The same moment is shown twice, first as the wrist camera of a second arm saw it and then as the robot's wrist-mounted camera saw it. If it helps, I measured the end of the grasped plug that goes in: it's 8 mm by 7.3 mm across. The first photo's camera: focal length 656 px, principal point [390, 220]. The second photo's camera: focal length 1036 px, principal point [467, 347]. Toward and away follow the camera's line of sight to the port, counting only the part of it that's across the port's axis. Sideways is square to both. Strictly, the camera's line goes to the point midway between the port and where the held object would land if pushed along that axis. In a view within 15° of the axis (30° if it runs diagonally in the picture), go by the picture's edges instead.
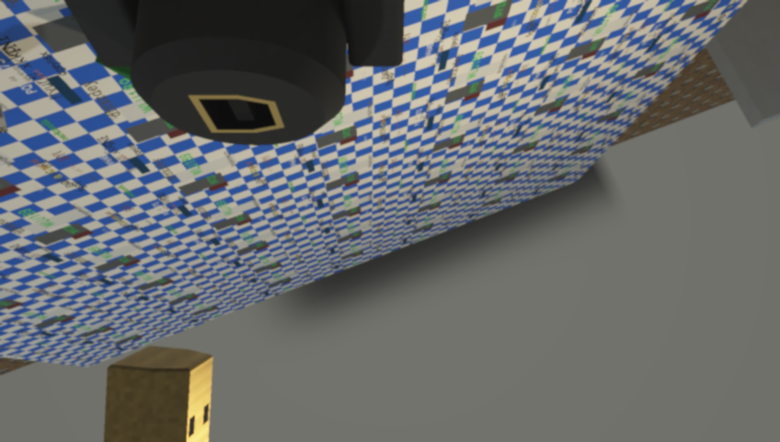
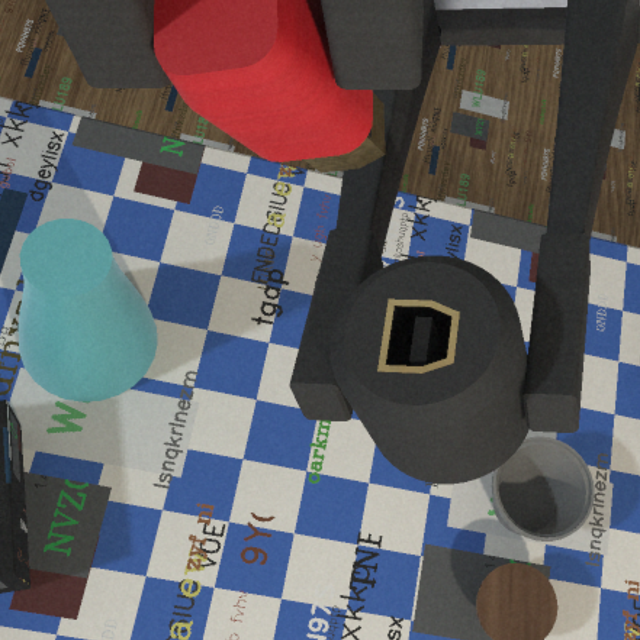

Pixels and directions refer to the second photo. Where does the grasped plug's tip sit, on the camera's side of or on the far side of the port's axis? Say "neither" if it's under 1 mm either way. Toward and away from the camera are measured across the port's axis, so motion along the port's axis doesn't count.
Far side
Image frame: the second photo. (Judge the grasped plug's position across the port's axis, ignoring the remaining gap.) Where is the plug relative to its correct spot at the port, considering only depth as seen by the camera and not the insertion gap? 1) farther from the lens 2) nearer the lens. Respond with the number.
1
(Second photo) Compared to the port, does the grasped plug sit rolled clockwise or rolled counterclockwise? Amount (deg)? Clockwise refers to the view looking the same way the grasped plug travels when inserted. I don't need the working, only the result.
5° counterclockwise
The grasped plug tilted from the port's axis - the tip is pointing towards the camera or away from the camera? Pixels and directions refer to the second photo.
Away
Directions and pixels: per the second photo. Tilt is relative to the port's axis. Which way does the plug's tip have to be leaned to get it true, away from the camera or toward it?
Toward
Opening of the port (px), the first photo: [240, 114]
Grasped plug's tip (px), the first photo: [165, 357]
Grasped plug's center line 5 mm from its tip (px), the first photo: [162, 408]
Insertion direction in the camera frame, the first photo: [0.00, -0.96, 0.28]
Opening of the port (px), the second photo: [419, 336]
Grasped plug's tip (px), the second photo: [352, 133]
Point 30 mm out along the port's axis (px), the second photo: [368, 211]
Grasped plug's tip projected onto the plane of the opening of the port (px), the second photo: [405, 269]
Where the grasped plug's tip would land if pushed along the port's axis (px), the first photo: [192, 75]
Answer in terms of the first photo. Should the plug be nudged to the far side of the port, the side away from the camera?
Yes
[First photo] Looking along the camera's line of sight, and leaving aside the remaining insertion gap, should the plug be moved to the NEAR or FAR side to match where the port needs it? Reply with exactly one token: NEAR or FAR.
FAR
